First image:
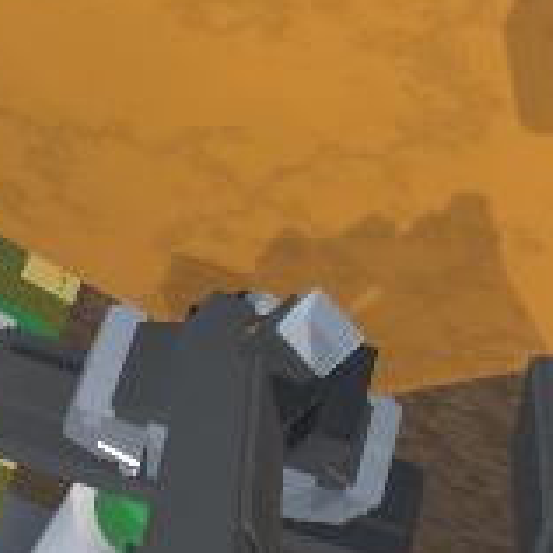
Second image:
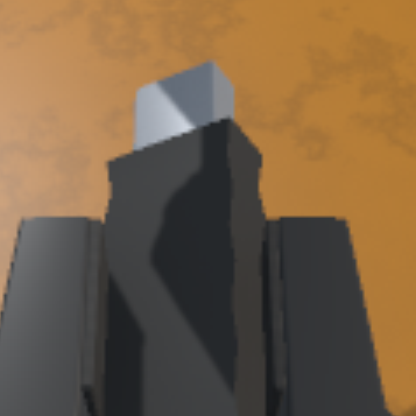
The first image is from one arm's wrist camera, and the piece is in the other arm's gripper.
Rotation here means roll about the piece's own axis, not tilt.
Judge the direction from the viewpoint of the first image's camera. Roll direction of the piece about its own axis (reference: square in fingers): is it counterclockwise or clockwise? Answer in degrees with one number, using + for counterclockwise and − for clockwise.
-30

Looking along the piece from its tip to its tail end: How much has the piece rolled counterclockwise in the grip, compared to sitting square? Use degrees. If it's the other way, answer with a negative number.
-30
